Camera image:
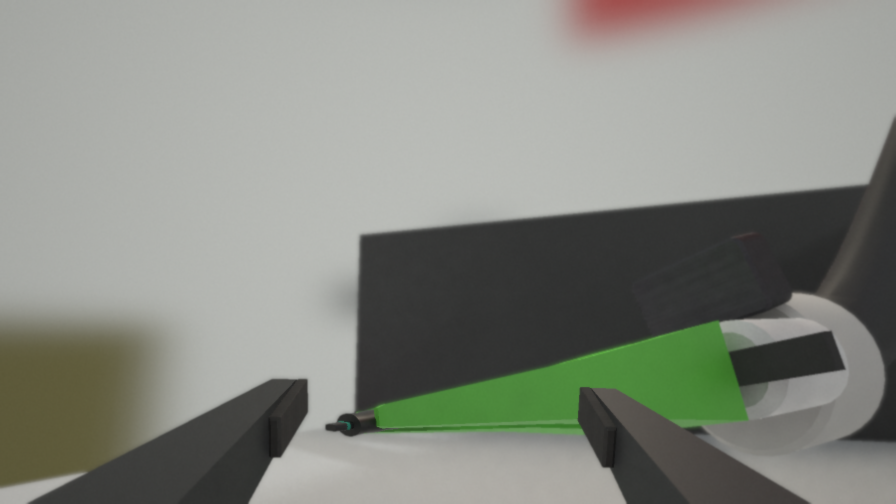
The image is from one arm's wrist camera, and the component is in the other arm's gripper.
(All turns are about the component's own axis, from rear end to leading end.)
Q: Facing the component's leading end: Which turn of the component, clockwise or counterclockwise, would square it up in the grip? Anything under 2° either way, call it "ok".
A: Counterclockwise
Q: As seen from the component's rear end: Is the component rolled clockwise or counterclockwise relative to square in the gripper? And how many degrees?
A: Counterclockwise, 11°
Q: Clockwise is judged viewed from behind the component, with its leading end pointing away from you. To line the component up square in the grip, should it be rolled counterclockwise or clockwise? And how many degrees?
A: Clockwise, 11°
